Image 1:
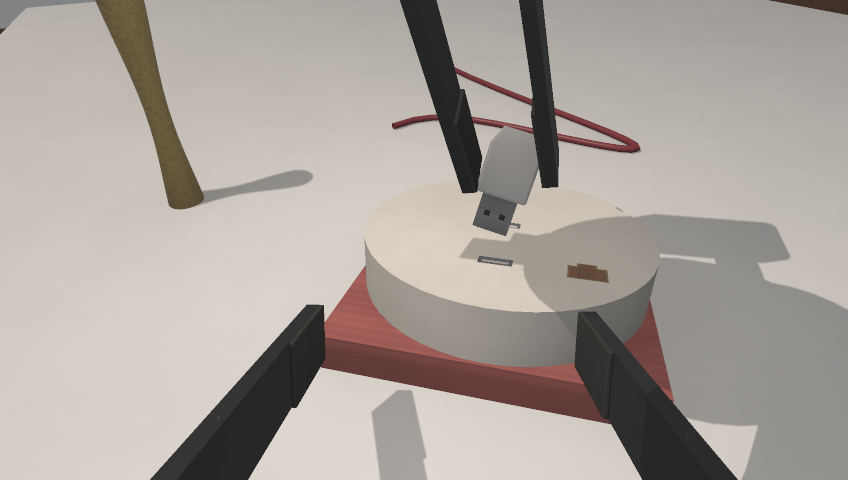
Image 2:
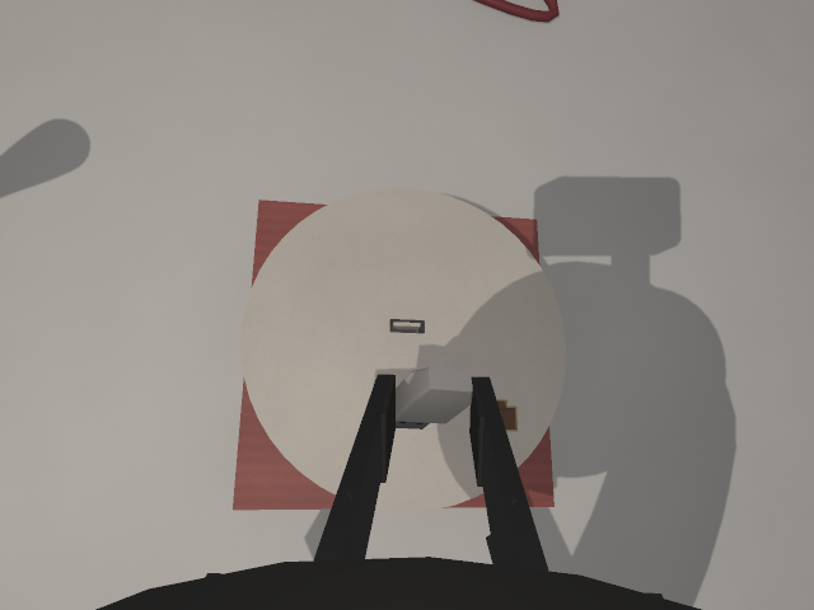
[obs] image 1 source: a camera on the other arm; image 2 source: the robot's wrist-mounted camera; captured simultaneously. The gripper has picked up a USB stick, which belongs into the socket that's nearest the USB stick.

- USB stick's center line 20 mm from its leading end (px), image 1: x=508, y=173
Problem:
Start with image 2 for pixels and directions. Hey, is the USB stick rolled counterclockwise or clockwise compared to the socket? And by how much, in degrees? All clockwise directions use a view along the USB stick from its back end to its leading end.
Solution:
0 degrees
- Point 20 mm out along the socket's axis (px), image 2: x=416, y=413
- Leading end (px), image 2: x=404, y=421
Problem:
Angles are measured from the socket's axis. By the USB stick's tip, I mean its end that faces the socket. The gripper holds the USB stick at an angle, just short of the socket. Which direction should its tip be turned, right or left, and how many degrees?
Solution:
Right, 12 degrees
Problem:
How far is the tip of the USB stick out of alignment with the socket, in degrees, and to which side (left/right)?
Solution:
12 degrees, left
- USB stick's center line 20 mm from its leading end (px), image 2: x=429, y=399
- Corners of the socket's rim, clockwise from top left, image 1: x=479, y=255, x=513, y=260, x=511, y=266, x=477, y=261
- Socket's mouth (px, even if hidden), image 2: x=406, y=417
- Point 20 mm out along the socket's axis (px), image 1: x=499, y=209
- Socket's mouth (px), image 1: x=495, y=261
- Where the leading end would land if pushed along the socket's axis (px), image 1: x=486, y=262
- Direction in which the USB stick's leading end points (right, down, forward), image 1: [-0.28, 0.93, 0.25]
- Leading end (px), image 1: x=489, y=229
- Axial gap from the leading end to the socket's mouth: 1.31 cm
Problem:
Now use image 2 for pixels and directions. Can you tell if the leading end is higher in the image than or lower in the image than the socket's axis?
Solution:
Lower
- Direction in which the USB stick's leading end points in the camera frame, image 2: [-0.35, 0.49, 0.80]
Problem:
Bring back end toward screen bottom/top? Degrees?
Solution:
Toward screen bottom, 16°
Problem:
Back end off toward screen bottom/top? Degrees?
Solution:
Toward screen top, 16°
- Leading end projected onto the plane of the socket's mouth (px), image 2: x=398, y=423
